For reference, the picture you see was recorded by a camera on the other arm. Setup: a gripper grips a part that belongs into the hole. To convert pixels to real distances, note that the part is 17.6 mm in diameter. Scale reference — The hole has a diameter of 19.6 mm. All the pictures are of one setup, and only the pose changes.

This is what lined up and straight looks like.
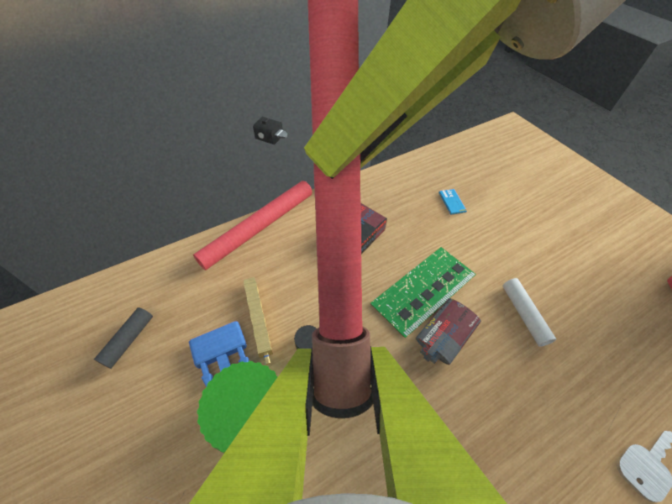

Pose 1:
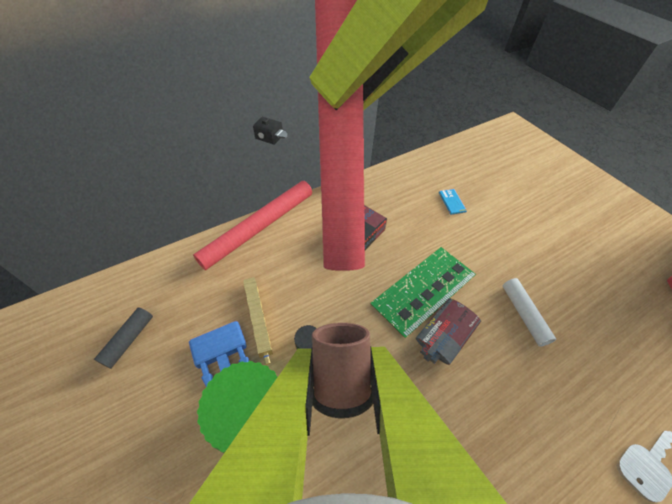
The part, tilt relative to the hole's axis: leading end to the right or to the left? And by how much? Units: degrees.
0.0°
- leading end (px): (344, 266)
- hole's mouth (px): (341, 333)
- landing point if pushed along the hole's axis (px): (345, 324)

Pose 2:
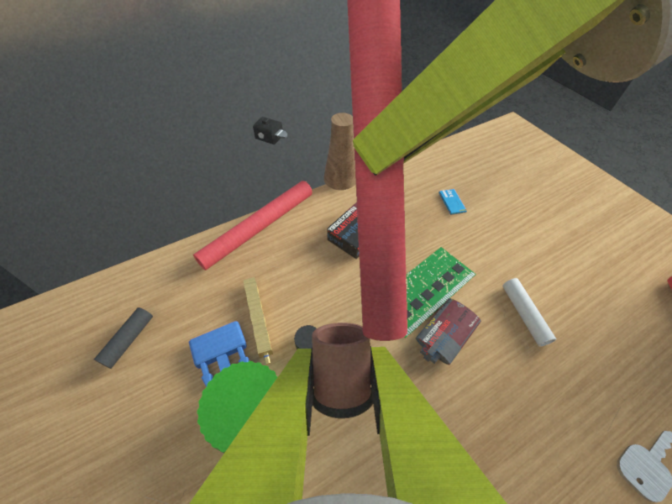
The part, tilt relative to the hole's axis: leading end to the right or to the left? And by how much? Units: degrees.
1.8° right
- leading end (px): (384, 331)
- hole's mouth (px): (341, 333)
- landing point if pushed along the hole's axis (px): (384, 336)
